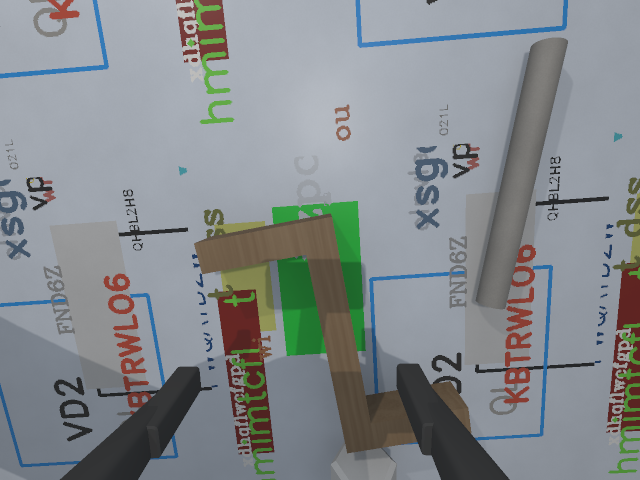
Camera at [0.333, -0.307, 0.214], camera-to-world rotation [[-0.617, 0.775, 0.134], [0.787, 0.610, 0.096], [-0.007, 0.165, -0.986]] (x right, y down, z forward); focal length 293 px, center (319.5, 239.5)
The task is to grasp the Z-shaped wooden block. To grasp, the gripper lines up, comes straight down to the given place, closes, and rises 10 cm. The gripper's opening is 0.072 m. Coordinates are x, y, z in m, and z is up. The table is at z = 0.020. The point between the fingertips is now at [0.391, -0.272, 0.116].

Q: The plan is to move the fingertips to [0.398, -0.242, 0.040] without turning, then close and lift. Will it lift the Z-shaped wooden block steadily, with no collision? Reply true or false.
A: true

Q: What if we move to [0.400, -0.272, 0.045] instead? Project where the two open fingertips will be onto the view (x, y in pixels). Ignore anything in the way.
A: [239, 316] and [357, 314]

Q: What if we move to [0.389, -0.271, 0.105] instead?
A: [218, 360] and [396, 357]

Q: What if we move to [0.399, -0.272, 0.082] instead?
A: [219, 346] and [367, 344]
